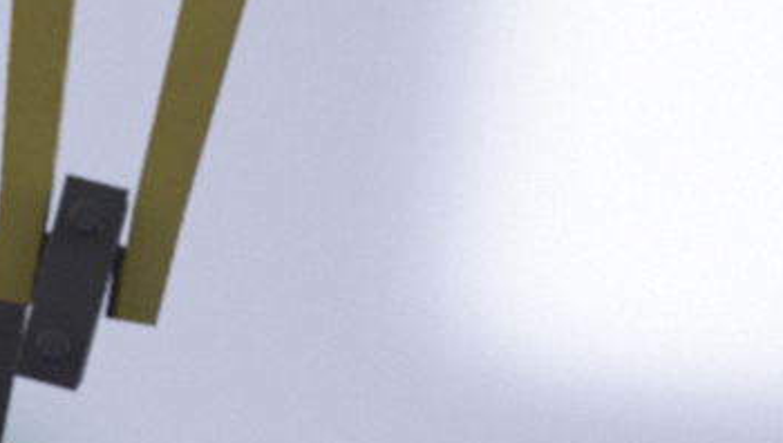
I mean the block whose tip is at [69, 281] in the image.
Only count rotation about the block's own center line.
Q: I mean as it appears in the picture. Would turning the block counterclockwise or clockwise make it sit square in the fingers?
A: counterclockwise
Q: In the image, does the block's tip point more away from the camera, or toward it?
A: toward
